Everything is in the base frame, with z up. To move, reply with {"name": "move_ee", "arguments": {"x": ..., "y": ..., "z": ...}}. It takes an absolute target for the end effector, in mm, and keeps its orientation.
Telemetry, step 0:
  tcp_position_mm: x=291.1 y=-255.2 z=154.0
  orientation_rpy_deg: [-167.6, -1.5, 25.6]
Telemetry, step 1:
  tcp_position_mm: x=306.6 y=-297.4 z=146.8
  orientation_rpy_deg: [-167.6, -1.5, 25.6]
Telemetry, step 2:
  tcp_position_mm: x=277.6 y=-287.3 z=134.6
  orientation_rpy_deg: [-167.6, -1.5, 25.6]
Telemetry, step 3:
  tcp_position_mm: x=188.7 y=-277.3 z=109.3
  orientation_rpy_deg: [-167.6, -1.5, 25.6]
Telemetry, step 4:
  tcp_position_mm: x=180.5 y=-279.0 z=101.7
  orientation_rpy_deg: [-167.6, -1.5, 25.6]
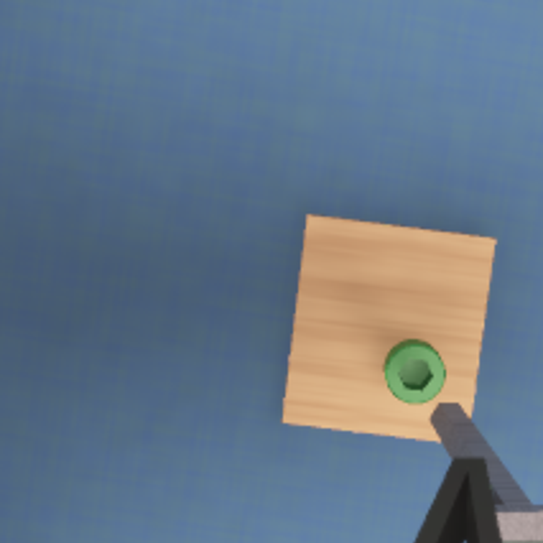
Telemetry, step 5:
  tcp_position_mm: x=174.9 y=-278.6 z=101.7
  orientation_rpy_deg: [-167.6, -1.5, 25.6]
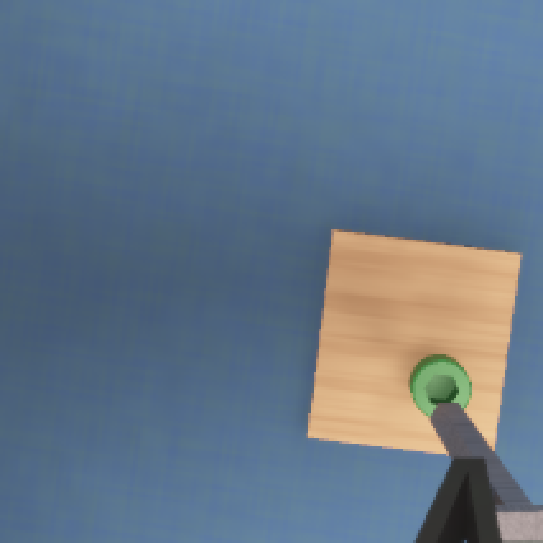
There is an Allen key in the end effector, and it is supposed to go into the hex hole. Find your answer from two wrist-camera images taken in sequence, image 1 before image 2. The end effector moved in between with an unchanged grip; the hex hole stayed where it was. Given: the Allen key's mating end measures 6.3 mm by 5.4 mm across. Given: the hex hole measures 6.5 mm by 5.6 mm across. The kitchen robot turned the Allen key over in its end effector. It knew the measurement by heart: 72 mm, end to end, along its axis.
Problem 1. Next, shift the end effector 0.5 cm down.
{"name": "move_ee", "arguments": {"x": 174.9, "y": -278.6, "z": 96.7}}
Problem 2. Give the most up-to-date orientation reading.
[-167.6, -1.5, 25.6]
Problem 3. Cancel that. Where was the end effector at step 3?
x=188.7 y=-277.3 z=109.3
